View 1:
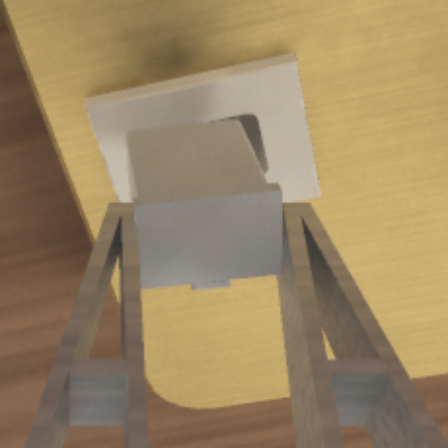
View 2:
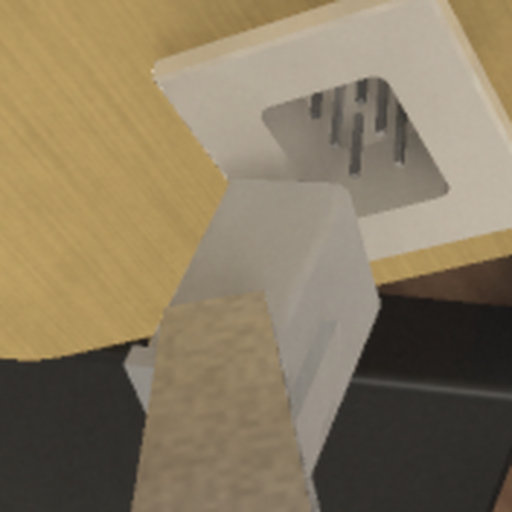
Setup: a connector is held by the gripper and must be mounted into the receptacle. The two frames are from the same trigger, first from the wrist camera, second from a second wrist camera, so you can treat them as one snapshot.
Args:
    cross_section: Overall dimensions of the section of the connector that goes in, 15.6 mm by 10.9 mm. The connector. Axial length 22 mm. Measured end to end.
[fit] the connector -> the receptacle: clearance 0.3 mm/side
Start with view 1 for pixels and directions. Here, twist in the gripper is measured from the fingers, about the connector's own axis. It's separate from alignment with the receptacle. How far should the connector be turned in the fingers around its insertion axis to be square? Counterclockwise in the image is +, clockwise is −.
-5°

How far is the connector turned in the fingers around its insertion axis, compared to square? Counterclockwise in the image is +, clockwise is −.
5°

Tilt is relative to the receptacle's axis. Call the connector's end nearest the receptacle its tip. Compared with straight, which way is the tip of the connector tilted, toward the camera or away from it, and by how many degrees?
Away from the camera, 13°

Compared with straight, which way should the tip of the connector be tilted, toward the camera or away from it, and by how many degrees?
Toward the camera, 13°

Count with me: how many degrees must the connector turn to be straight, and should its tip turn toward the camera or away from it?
13 degrees, toward the camera.

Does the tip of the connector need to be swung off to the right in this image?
Yes.

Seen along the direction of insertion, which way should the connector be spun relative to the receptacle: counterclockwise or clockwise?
It should be spun counterclockwise.

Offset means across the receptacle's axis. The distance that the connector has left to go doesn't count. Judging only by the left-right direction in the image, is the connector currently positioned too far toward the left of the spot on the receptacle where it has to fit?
Yes

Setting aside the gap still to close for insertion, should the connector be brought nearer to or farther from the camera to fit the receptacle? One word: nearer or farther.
farther

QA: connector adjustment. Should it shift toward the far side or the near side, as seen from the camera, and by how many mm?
Far side, 4.8 mm

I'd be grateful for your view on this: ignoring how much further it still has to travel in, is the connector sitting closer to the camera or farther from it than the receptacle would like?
closer
